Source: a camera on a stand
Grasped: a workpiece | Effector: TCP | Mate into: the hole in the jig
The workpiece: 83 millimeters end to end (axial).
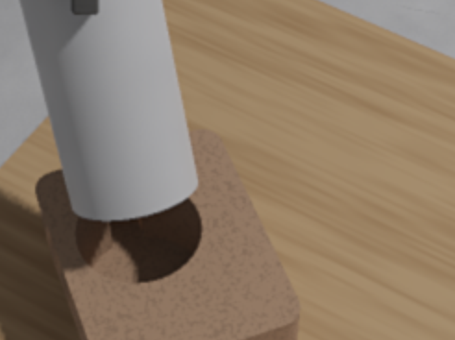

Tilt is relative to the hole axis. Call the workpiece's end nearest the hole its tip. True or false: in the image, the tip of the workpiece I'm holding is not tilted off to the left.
True

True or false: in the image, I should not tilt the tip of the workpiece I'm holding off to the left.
False

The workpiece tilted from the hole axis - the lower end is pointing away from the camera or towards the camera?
towards

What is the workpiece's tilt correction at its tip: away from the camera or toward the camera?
The tip needs 31.7° away from the camera.

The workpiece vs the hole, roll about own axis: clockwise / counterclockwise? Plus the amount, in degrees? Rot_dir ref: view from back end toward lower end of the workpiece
clockwise, 11.6°

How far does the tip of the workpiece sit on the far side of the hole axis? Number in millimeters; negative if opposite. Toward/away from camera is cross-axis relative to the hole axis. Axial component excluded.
0
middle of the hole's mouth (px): [139, 229]
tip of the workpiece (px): [135, 192]
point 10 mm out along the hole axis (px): [136, 212]
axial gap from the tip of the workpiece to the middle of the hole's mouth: 21 mm
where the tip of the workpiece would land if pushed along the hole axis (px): [140, 230]
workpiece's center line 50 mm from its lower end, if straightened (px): [121, 87]
